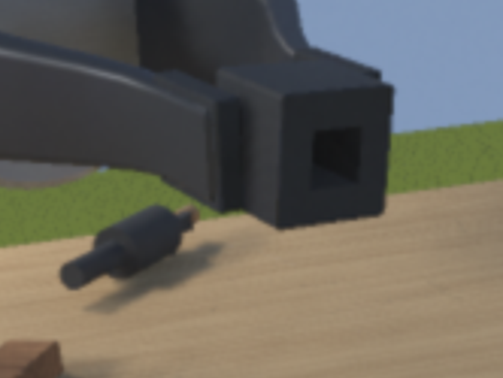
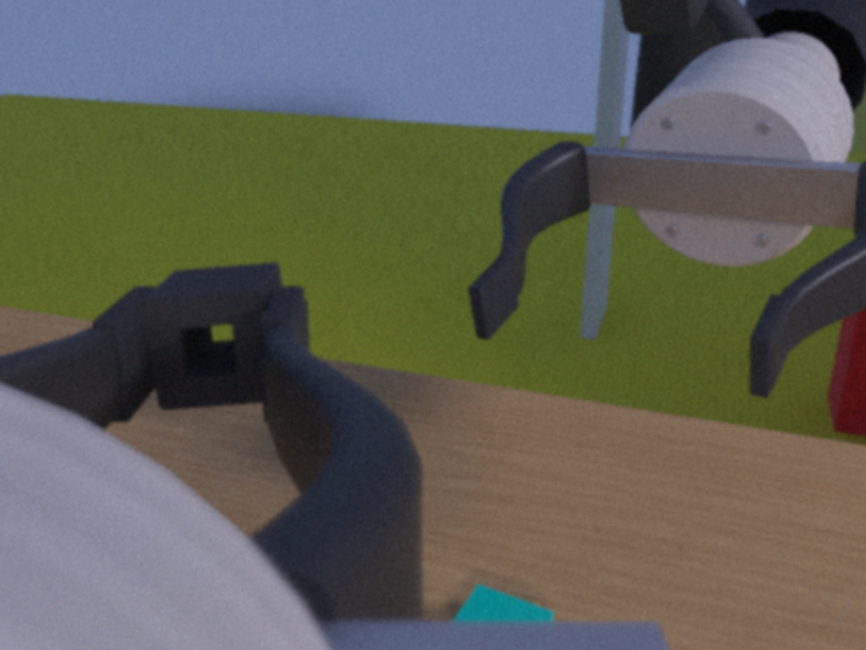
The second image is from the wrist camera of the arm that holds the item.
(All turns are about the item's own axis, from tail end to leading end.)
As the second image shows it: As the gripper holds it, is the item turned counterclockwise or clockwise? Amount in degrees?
counterclockwise, 5 deg
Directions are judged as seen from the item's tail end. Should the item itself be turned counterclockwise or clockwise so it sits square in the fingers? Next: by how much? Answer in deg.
clockwise, 5 deg
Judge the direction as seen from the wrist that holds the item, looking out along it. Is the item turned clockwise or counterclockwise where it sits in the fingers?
counterclockwise
